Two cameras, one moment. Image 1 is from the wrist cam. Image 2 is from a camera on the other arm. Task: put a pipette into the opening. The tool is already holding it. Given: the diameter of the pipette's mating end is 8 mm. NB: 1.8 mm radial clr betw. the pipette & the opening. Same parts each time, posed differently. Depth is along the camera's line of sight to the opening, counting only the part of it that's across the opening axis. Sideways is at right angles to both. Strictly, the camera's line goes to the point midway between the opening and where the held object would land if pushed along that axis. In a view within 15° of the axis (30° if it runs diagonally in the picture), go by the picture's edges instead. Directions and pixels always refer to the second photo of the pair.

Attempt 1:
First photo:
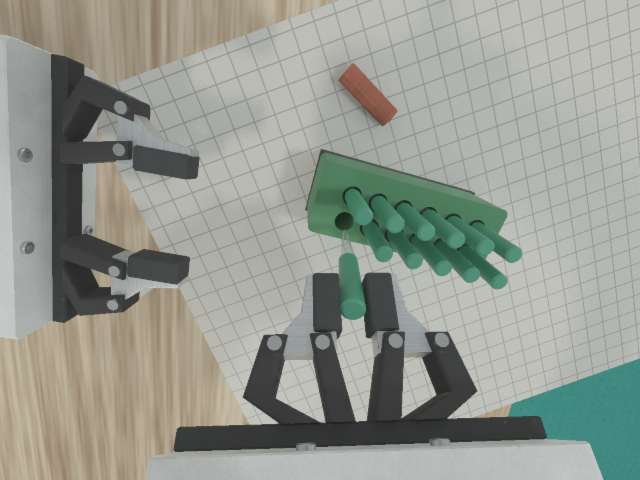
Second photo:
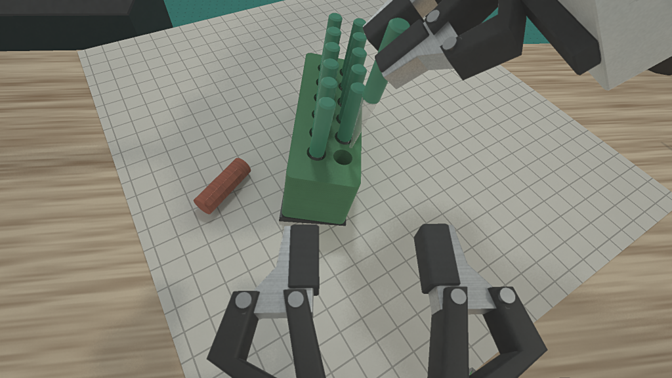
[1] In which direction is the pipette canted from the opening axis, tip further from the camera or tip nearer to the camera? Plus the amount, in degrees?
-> Further, 4 degrees
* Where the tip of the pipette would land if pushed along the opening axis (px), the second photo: [347, 157]
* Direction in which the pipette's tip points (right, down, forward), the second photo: [-0.20, 0.49, 0.85]

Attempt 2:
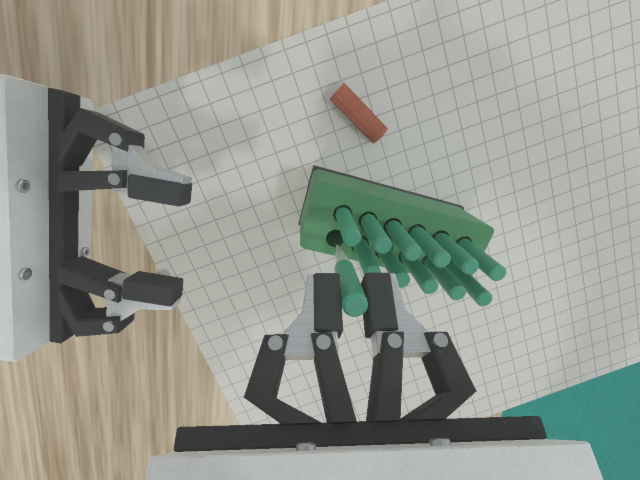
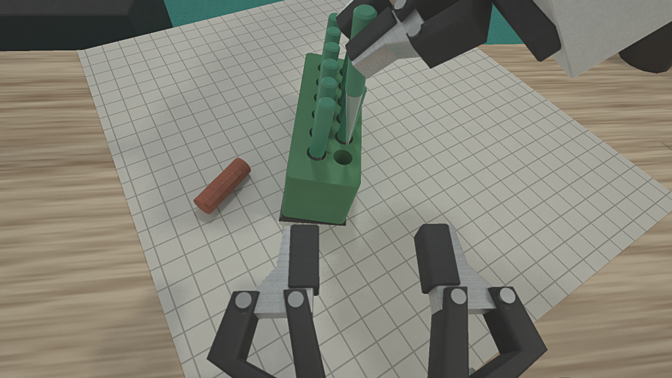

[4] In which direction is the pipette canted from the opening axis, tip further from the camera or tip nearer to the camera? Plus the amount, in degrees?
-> Further, 5 degrees

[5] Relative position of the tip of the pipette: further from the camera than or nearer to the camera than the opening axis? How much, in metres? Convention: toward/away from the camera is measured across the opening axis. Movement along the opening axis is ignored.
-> 0.0000 m
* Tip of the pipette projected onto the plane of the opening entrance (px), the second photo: [342, 157]
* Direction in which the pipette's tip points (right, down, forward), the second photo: [-0.06, 0.52, 0.85]

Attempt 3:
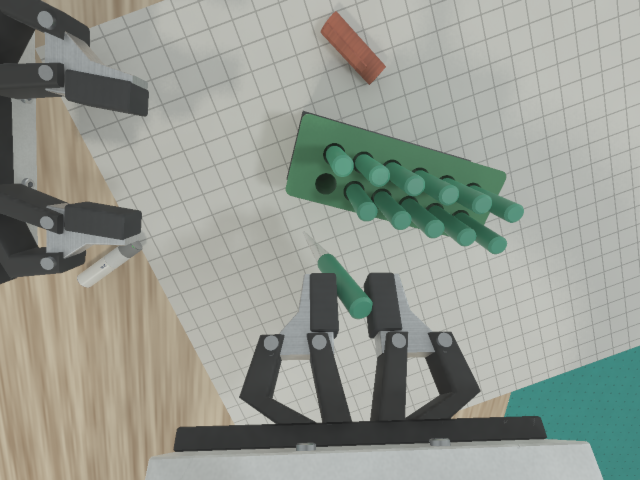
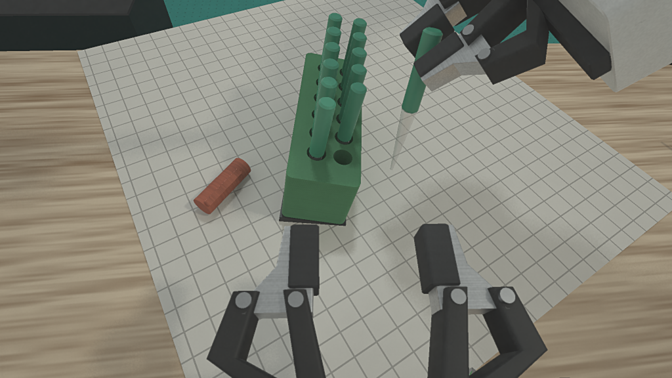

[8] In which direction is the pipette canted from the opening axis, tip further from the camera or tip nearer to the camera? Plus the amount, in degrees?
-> Nearer, 12 degrees
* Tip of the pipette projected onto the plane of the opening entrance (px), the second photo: [390, 171]
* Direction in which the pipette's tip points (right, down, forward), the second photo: [-0.13, 0.74, 0.66]

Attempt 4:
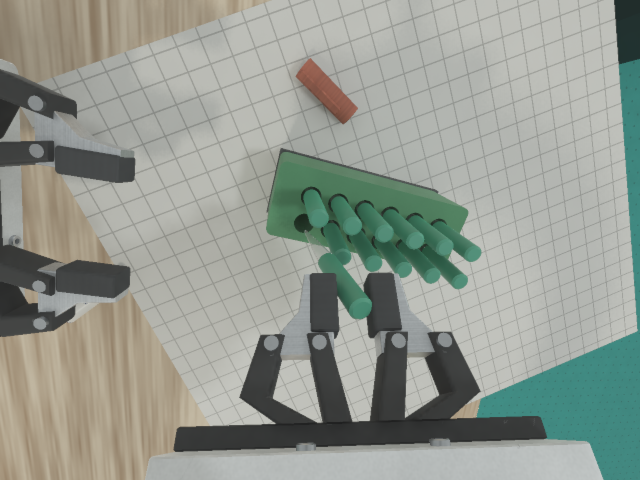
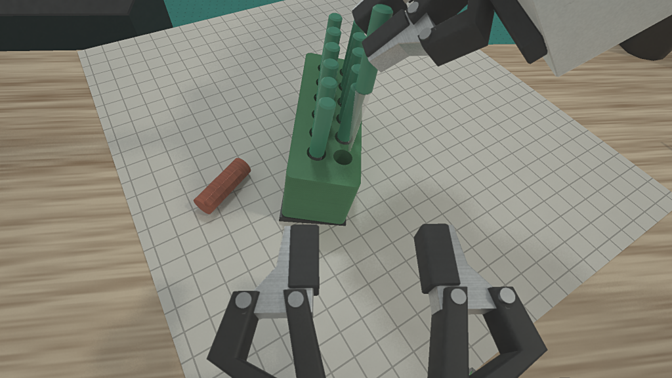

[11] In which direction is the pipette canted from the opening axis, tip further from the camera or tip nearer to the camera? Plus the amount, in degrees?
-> Nearer, 9 degrees

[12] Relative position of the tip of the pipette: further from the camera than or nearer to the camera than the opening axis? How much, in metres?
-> Further, 0.0015 m
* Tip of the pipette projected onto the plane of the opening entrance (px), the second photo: [347, 156]
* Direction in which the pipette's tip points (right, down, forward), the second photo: [-0.16, 0.69, 0.71]

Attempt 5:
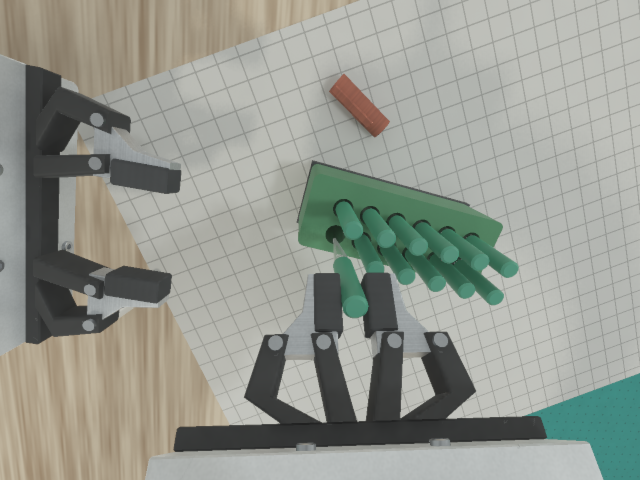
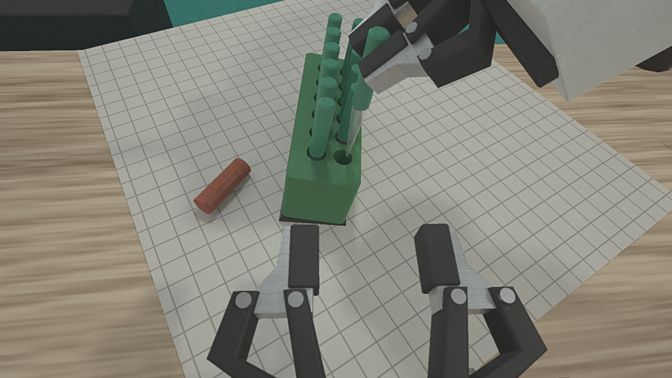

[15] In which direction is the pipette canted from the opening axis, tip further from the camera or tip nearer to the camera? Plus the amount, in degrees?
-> Further, 1 degree
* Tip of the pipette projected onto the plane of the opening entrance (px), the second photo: [346, 157]
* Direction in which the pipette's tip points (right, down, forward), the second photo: [-0.14, 0.55, 0.82]
